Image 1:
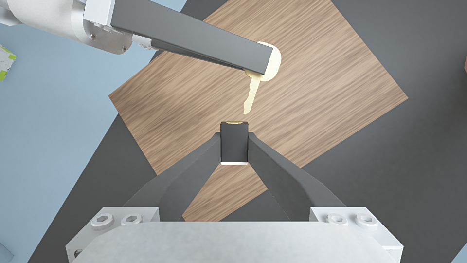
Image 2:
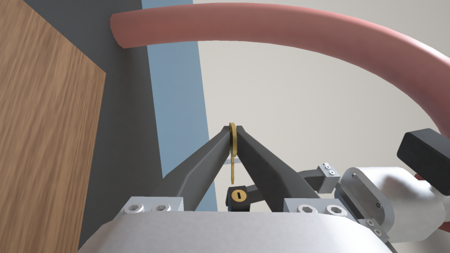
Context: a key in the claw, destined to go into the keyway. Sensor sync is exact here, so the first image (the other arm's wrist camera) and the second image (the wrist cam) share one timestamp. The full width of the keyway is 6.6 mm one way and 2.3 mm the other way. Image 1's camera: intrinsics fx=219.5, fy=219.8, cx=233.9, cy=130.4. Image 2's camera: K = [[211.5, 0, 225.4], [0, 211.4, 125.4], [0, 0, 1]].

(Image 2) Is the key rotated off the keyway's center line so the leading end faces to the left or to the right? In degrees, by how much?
right, 3°

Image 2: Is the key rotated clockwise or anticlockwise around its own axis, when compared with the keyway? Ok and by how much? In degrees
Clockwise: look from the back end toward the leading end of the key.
Can't tell exactly from this view: somewhere between 10° clockwise and 22° anticlockwise. A closer look or another angle would help.

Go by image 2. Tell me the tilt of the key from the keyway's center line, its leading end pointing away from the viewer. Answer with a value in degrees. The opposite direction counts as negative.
-18

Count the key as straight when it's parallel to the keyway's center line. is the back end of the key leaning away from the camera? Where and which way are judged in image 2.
yes

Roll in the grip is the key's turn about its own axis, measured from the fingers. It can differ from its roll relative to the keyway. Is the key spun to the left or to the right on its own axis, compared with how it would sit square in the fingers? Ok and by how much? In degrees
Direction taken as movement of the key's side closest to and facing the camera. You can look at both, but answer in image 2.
Can't tell exactly from this view: somewhere between 14° left and 18° right. A closer look or another angle would help.

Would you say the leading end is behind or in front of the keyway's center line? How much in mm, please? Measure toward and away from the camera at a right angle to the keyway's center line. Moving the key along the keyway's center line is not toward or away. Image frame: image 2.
behind, 6.4 mm

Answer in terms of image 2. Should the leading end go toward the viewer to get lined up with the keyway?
yes
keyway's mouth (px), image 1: (234, 122)
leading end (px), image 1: (244, 113)
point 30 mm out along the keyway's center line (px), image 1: (234, 80)
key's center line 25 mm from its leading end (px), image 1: (255, 81)
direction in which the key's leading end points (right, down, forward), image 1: [-0.31, 0.94, 0.16]
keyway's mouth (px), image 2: (239, 195)
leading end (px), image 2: (232, 183)
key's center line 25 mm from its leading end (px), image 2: (232, 156)
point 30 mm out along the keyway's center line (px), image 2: (240, 169)
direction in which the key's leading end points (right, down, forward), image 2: [0.01, 0.97, 0.26]
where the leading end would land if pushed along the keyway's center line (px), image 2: (232, 188)
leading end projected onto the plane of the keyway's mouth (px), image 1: (244, 122)
